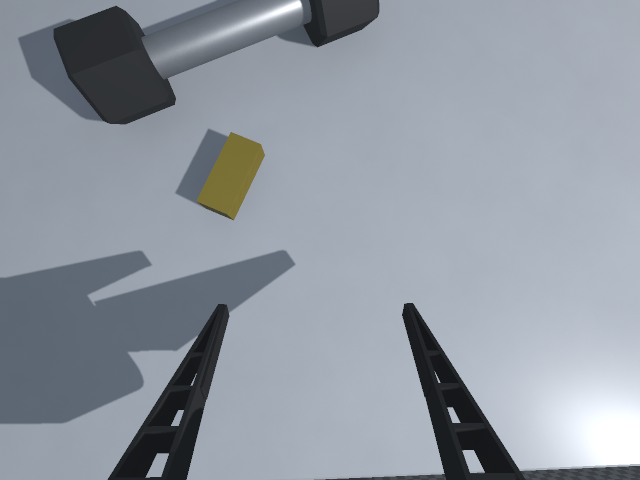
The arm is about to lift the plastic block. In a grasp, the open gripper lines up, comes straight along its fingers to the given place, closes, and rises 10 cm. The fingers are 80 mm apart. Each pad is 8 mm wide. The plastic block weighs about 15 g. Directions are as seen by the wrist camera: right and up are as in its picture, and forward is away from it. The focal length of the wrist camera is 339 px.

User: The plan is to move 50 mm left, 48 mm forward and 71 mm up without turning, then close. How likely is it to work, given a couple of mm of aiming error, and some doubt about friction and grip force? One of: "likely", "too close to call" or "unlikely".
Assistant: too close to call
